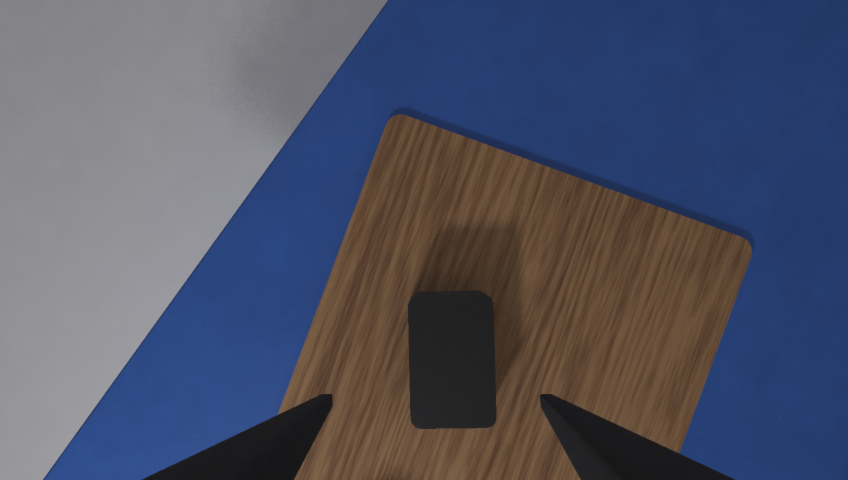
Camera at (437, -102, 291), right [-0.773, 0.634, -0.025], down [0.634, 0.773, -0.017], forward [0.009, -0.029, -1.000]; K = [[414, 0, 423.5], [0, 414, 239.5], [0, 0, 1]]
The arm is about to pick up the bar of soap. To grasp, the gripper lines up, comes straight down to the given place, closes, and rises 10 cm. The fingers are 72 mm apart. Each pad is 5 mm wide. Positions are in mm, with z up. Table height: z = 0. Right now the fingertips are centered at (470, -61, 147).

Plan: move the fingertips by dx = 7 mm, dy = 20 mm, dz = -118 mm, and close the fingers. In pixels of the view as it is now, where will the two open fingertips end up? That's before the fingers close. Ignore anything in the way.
(390, 363) and (504, 363)

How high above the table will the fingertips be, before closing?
29 mm

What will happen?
The fingers miss it, and close on air.

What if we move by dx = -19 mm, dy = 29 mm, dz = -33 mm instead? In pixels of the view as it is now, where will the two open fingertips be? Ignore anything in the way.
(428, 397) and (598, 397)

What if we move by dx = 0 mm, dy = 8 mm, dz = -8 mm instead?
(351, 408) and (548, 409)

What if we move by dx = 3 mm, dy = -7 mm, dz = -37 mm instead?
(338, 360) and (503, 360)

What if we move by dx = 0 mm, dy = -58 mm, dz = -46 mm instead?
(278, 265) and (433, 264)

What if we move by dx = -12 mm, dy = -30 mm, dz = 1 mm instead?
(303, 312) and (511, 311)

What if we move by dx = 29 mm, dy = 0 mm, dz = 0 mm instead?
(269, 451) and (475, 452)

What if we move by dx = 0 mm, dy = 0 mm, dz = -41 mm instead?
(355, 366) and (516, 366)
